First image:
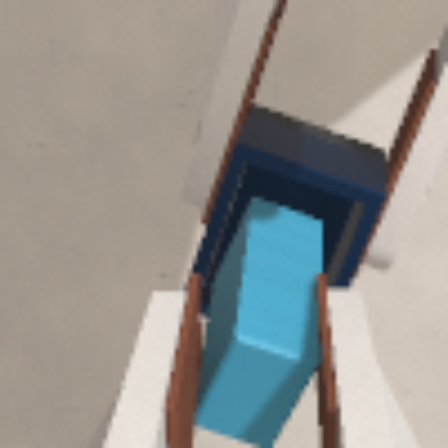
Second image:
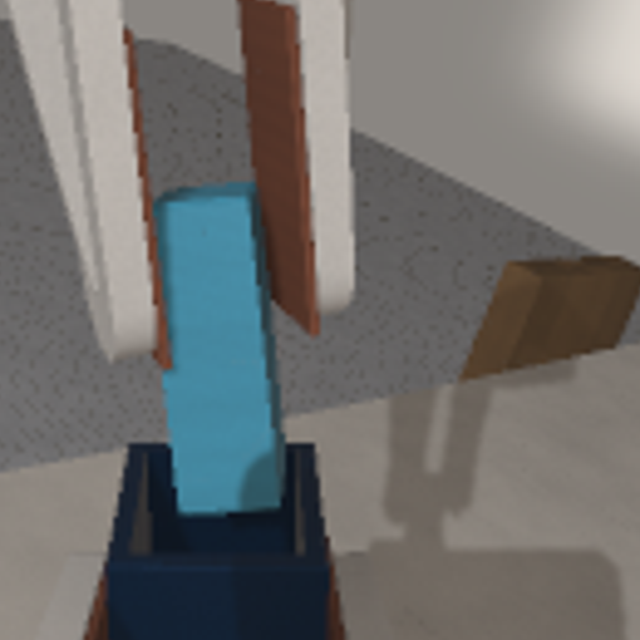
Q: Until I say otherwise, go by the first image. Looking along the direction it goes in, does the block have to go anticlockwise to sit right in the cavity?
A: Yes

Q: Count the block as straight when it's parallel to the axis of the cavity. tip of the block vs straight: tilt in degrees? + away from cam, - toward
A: -10°

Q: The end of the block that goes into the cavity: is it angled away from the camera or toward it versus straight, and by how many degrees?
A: Toward the camera, 10°

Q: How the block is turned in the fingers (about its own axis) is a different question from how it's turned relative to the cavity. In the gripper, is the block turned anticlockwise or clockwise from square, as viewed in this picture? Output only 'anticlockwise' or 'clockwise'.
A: clockwise

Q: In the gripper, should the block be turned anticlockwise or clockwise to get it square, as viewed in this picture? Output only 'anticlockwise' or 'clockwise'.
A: anticlockwise

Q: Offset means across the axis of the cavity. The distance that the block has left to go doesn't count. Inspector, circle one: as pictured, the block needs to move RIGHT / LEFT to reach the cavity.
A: Right

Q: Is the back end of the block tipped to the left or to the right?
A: right
